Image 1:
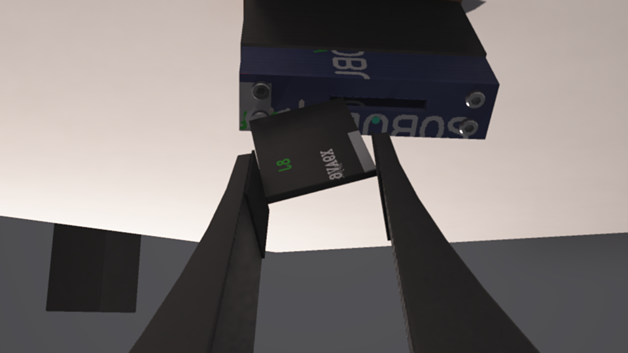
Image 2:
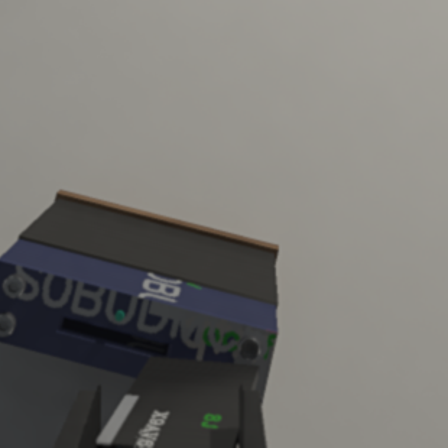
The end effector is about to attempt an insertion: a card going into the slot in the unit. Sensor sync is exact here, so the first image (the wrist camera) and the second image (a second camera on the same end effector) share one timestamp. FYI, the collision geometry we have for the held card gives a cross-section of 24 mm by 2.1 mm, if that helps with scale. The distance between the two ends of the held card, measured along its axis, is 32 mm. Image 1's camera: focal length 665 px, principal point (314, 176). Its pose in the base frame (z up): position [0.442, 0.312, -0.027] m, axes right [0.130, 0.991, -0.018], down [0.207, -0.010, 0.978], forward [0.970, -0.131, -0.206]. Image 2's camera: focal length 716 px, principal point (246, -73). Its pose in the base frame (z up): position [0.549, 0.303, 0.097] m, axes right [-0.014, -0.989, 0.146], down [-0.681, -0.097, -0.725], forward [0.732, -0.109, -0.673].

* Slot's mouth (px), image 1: (377, 103)
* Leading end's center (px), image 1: (296, 112)
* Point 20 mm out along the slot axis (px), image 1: (387, 148)
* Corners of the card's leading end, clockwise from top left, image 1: (248, 120), (342, 96), (344, 103), (250, 127)
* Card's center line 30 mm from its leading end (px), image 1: (320, 181)
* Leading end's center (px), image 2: (204, 365)
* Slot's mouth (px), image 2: (114, 337)
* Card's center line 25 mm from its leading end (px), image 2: (172, 432)
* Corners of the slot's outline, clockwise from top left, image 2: (63, 318), (168, 346), (166, 357), (60, 329)
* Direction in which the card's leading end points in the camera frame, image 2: [0.17, 0.12, 0.98]
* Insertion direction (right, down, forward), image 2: [0.01, 0.12, 0.99]
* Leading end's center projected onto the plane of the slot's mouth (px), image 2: (205, 357)
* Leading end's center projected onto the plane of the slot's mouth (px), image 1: (296, 104)

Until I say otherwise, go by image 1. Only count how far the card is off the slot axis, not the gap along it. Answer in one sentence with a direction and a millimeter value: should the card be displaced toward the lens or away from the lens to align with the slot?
It should be displaced 2.9 mm away from the lens.

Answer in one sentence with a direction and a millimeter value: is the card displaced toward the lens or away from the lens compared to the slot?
It is displaced 2.9 mm toward the lens.

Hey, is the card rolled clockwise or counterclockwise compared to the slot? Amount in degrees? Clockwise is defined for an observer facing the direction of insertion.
Counterclockwise, 14°

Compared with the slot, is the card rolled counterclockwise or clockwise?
Counterclockwise

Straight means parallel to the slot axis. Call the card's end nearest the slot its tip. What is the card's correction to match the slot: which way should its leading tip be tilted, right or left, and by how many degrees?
Right, 9 degrees

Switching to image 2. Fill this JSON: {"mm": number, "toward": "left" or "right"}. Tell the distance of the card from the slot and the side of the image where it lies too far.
{"mm": 20.6, "toward": "right"}

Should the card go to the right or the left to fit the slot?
It should go to the left.
